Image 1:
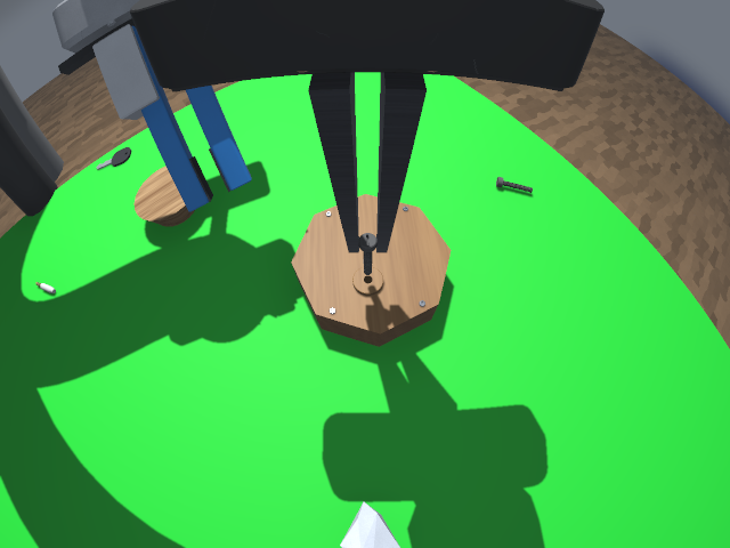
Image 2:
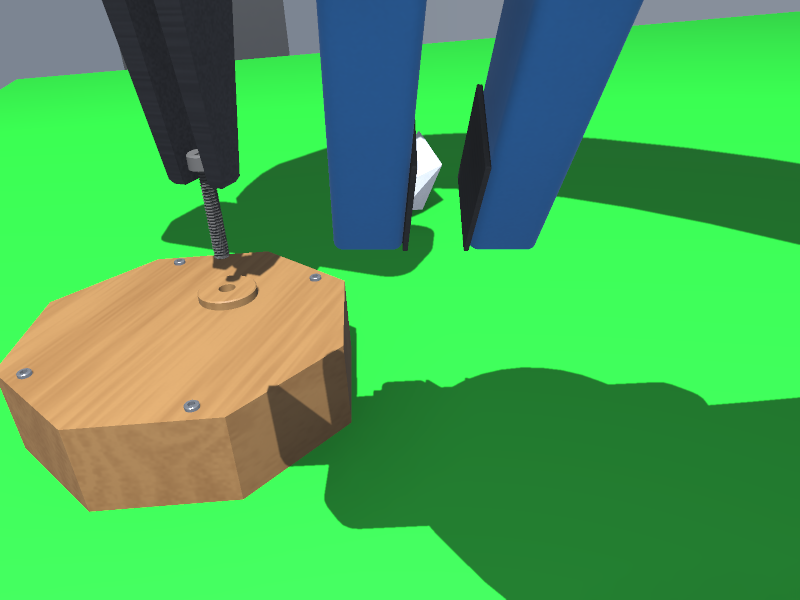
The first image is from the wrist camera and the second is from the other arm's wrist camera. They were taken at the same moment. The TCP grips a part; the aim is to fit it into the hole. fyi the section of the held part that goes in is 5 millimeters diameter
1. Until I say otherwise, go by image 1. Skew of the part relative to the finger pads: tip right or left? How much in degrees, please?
0°
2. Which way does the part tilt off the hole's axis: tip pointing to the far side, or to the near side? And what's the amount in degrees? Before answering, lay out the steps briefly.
If it were straight, the part would be seen about 28° from end-on
It's seen about 28° from end-on
Its rear end leans 28 - 28 = 0°
=> 0°
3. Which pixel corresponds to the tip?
(367, 271)
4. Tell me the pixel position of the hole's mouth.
(368, 279)
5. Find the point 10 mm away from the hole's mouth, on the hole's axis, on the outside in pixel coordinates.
(368, 272)
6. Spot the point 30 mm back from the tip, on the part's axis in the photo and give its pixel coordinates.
(367, 244)
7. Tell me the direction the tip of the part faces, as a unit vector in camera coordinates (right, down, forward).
[0.01, 0.47, 0.88]
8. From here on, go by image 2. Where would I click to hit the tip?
(222, 256)
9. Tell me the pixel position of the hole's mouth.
(227, 288)
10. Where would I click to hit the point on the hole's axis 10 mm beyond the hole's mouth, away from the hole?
(221, 260)
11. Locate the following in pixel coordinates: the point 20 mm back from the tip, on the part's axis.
(210, 197)
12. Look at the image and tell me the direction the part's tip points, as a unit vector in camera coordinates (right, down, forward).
[0.05, 0.87, 0.49]
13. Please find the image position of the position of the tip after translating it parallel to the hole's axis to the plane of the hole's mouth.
(228, 287)
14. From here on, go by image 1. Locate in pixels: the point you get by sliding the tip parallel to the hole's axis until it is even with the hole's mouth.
(367, 280)
